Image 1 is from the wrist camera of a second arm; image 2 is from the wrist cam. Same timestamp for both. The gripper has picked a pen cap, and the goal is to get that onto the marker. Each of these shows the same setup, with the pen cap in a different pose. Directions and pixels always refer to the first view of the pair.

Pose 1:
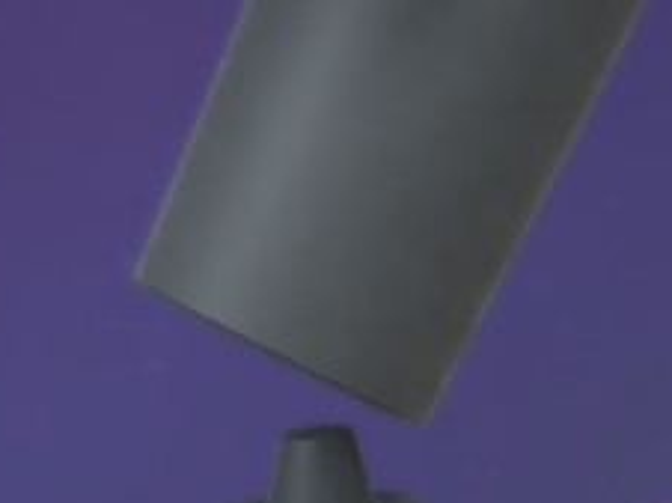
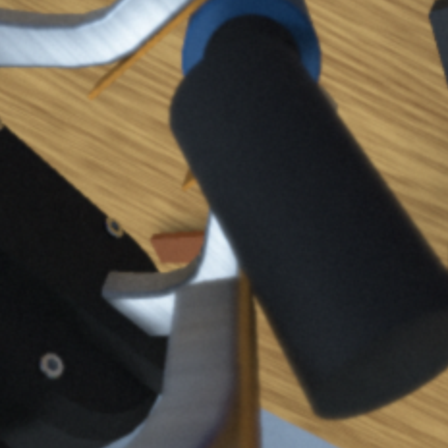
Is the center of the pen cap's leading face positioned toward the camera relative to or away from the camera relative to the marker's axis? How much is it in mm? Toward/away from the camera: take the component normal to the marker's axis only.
Toward, 1.2 mm
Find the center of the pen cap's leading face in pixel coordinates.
(280, 355)
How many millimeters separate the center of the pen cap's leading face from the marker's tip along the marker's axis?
4.7 mm

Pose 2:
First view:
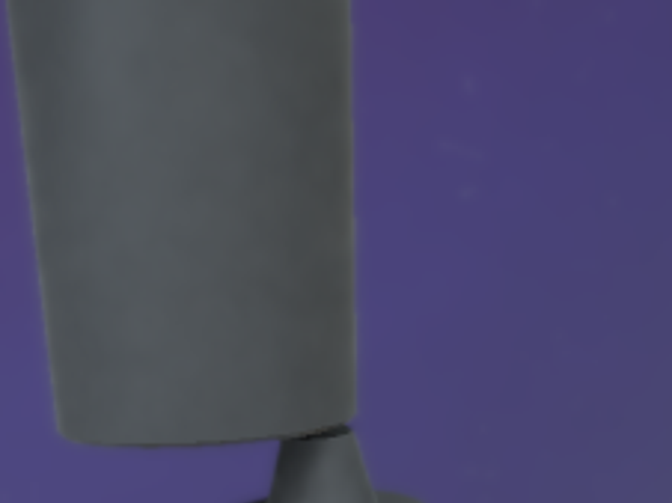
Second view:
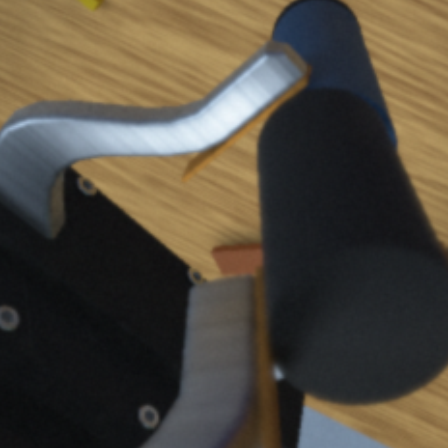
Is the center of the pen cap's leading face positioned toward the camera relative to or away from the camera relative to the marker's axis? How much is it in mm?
Away, 2.2 mm
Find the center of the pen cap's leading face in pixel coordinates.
(207, 424)
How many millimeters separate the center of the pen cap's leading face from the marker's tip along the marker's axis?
0.6 mm

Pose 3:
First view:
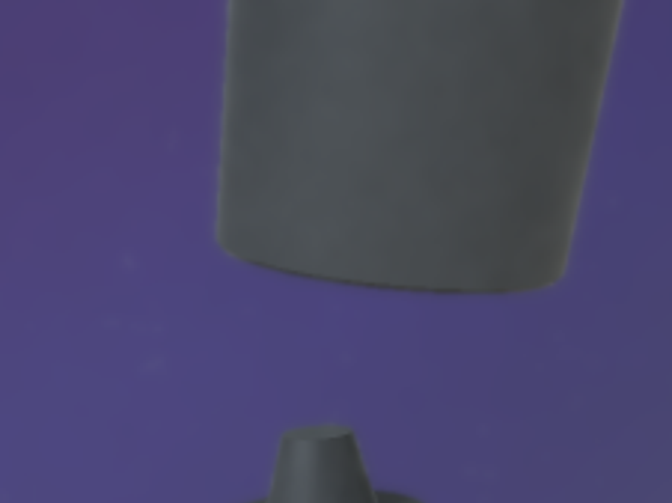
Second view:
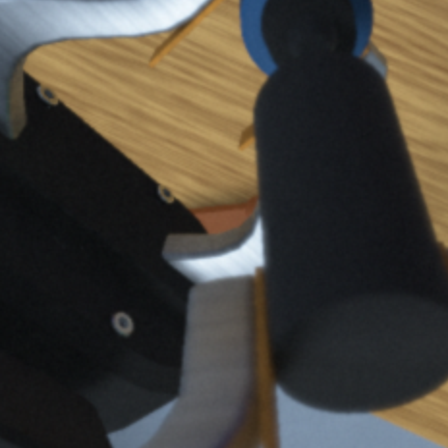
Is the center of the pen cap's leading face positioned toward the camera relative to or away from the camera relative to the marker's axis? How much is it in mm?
Toward, 3.1 mm
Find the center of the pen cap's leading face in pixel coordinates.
(387, 258)
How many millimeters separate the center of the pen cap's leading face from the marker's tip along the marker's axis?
9.5 mm

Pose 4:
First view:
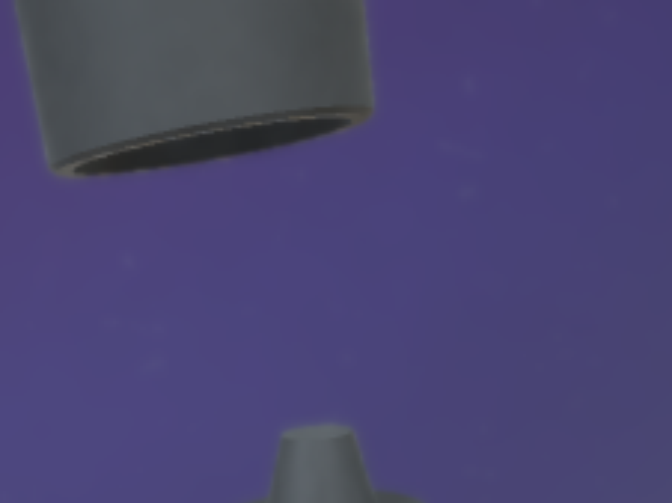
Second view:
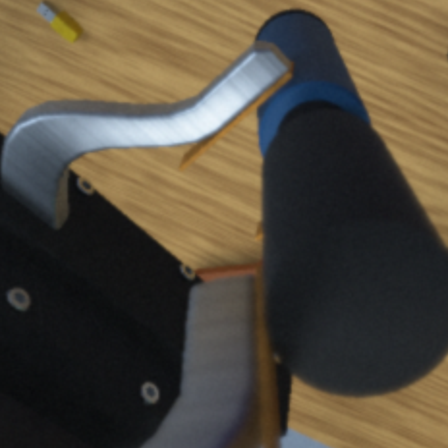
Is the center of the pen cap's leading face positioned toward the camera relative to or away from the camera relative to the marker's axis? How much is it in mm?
Away, 2.6 mm
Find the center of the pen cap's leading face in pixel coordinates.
(211, 148)
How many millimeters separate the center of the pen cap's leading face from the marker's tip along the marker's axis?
15.8 mm

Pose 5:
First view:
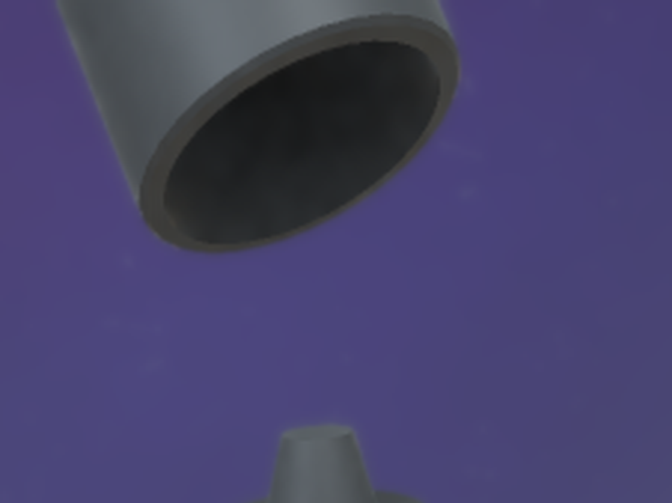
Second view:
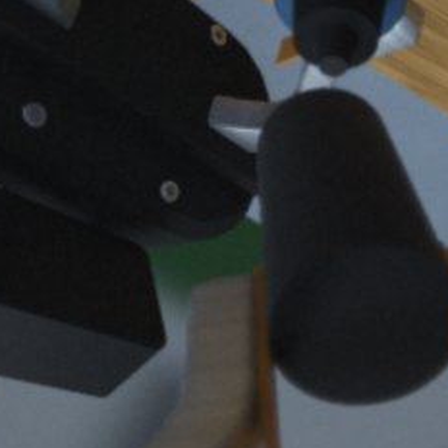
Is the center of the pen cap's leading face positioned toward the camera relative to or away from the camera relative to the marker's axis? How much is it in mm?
Toward, 0.4 mm
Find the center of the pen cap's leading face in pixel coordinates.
(301, 154)
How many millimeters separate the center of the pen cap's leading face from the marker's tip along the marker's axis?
15.0 mm
